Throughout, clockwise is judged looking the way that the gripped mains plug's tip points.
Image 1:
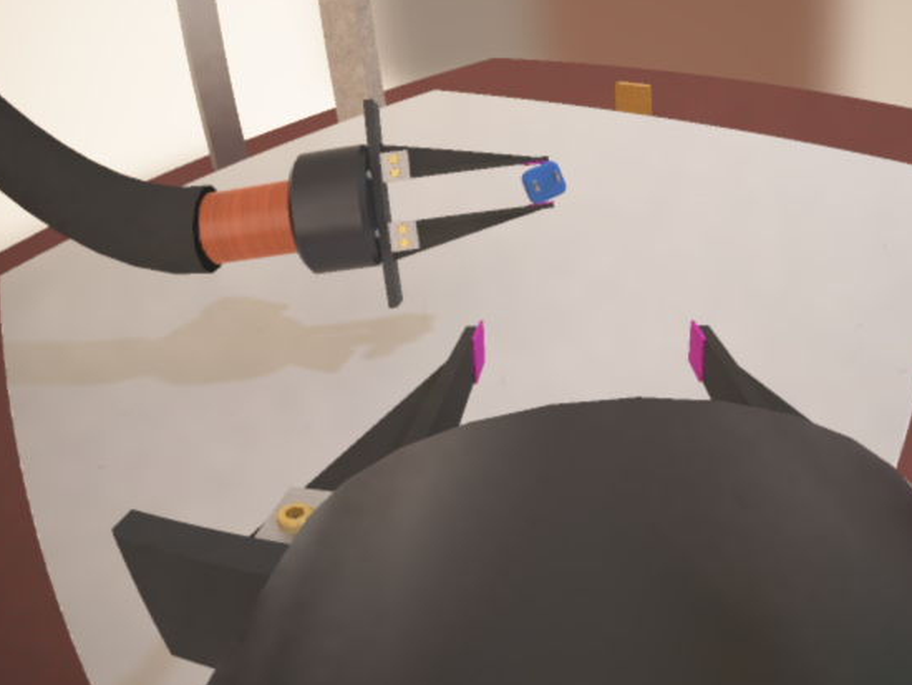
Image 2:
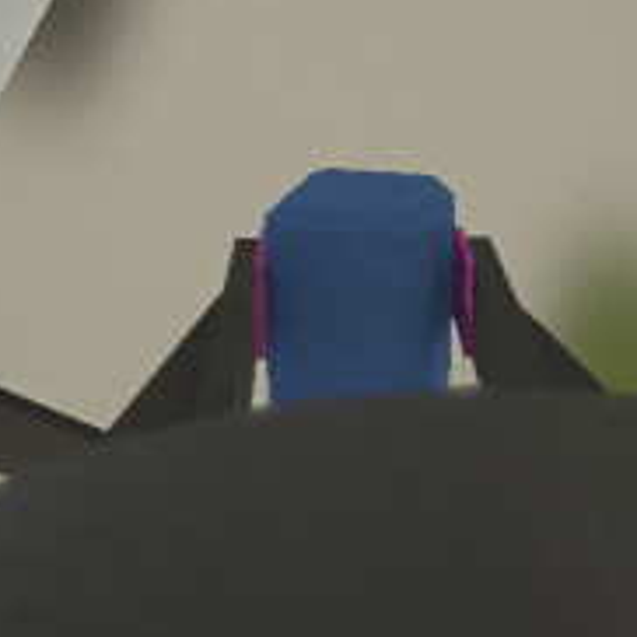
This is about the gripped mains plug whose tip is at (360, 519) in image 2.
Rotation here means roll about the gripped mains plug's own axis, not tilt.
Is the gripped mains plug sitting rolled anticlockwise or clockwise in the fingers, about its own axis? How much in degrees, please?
Clockwise, 16°
